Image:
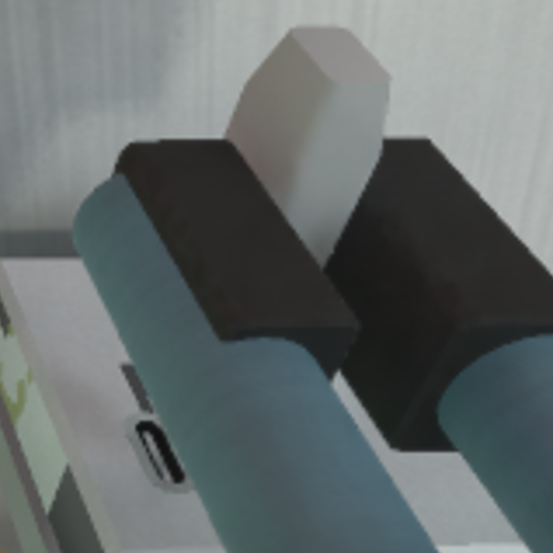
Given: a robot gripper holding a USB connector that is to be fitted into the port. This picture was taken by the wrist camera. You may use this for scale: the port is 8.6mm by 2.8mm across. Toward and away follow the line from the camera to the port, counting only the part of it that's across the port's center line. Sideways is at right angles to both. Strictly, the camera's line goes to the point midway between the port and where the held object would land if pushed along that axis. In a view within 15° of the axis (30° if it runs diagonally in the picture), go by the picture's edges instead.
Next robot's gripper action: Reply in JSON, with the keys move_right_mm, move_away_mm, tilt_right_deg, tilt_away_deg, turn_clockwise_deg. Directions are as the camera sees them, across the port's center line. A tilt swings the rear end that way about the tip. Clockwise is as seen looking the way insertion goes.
{"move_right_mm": 0.1, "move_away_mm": -0.1, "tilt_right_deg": 0, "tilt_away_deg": 0, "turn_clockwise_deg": 0}
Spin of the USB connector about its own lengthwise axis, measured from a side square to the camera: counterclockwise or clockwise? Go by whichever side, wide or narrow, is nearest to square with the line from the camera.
counterclockwise
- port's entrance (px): [159, 451]
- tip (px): [171, 424]
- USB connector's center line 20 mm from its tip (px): [240, 272]
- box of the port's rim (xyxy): [136, 421, 184, 484]
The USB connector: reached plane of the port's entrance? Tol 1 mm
no
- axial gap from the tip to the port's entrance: 4 mm
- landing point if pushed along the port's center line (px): [159, 451]
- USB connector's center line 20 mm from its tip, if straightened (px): [239, 271]
